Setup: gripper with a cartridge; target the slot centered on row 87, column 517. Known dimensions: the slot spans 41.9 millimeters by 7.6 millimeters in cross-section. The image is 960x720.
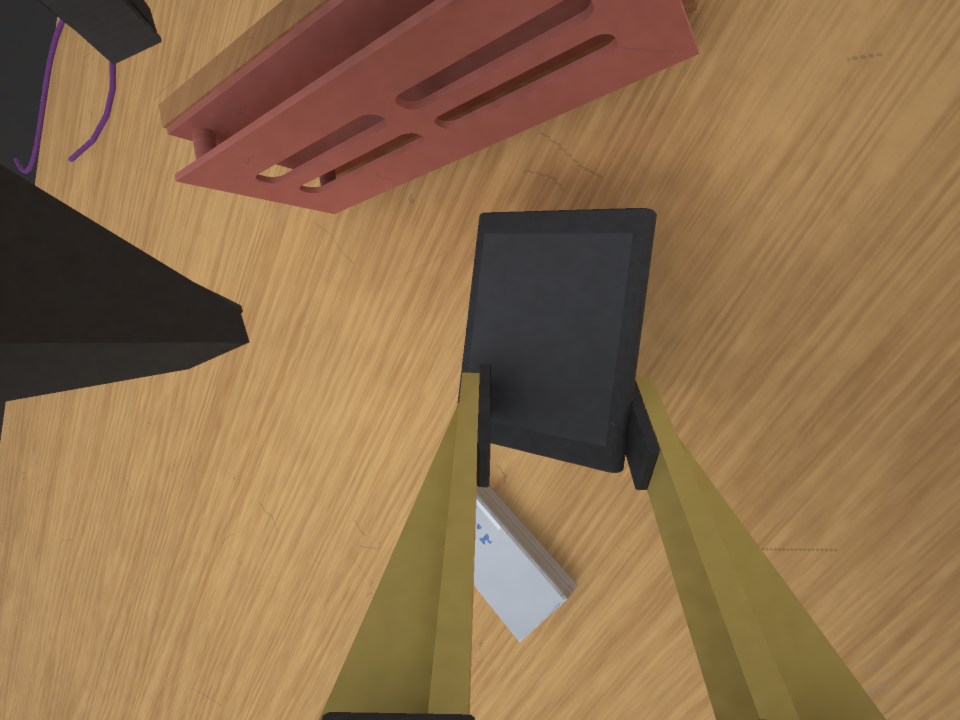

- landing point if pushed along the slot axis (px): [540, 95]
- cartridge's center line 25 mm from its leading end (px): [547, 327]
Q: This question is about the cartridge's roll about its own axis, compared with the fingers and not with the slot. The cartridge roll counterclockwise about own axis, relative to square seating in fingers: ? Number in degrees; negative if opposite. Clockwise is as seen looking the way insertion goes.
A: 31
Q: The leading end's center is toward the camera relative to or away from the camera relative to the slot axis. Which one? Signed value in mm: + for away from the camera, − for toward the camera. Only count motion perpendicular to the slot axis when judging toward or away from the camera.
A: 5.9
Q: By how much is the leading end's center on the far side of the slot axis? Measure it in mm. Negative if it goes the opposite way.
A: 5.9
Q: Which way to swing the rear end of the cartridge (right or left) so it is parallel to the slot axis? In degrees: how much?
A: 17° right
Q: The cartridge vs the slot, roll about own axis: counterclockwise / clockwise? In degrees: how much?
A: 1° clockwise
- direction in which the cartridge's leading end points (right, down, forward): [0.12, -0.99, -0.04]
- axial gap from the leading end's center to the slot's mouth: 26.3 mm
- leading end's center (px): [561, 213]
